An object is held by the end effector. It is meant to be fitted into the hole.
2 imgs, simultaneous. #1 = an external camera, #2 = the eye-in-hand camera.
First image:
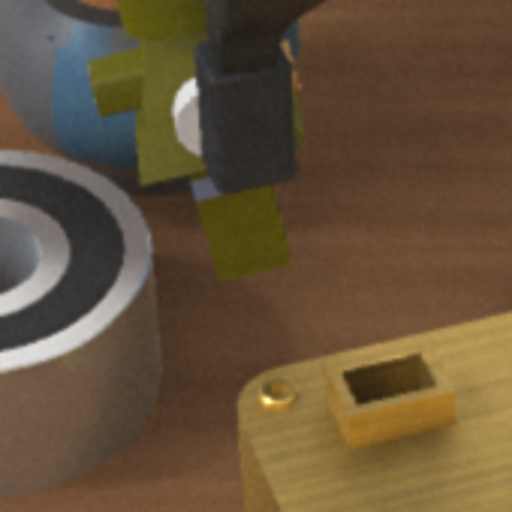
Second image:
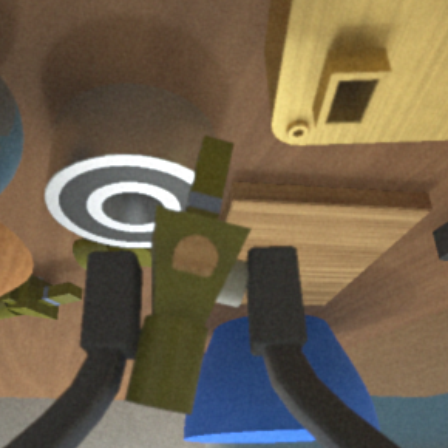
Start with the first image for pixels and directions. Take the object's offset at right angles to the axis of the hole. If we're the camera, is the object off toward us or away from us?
away from us
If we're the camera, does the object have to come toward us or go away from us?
toward us
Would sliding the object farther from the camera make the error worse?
Yes
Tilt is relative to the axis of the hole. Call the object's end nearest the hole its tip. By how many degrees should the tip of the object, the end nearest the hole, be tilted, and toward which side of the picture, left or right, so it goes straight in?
10° to the left
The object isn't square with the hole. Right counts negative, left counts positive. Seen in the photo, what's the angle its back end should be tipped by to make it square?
-10°
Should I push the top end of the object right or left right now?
Right
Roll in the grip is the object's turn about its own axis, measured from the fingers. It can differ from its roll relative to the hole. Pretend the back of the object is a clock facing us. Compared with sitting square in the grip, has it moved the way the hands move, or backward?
It has moved the way the hands move, 10°.
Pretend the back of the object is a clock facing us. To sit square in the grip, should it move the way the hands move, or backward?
It should move backward, 10°.
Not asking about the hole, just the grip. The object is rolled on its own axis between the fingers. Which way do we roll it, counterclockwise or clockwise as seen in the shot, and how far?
Counterclockwise, 10°
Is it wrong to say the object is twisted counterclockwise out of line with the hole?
Yes
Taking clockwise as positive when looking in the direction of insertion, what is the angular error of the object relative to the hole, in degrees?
11°
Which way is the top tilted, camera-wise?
Away from the camera.
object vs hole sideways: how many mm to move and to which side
16 mm, right
